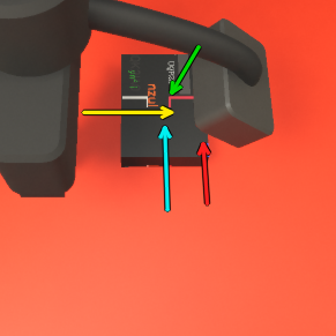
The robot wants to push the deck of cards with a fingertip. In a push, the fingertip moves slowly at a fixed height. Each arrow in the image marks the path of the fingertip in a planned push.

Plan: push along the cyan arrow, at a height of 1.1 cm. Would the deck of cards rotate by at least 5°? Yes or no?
No

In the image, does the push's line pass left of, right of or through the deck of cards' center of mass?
Through it

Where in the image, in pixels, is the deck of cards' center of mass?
(162, 109)

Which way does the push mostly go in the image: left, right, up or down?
up

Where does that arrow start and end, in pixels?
From (167, 209) to (164, 127)
